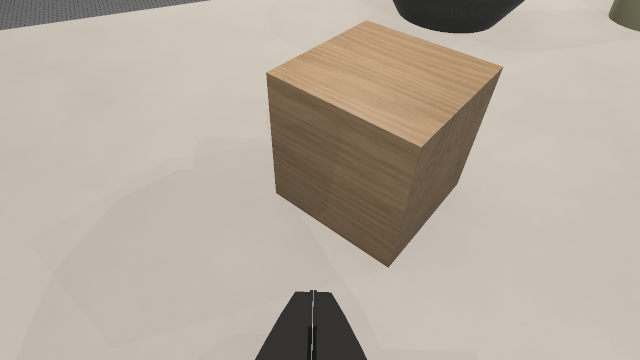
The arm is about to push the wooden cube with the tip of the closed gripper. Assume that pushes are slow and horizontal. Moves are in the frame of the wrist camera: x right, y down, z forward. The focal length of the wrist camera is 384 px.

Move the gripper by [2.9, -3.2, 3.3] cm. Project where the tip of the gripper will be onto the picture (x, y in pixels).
[384, 209]

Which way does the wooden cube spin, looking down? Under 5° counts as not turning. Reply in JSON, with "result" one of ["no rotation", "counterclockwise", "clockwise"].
{"result": "counterclockwise"}

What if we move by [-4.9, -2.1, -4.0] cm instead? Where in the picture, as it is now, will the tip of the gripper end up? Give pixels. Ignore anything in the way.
[91, 281]
